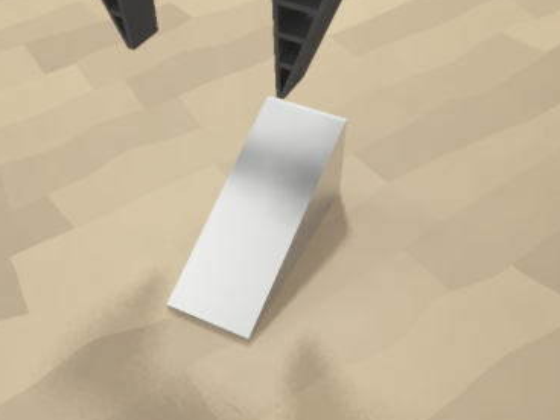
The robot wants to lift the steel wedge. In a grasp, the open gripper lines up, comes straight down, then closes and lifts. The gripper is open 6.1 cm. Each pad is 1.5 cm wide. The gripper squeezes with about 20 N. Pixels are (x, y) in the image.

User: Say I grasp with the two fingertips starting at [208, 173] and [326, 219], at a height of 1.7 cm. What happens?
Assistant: It's held firmly, and lifts cleanly.
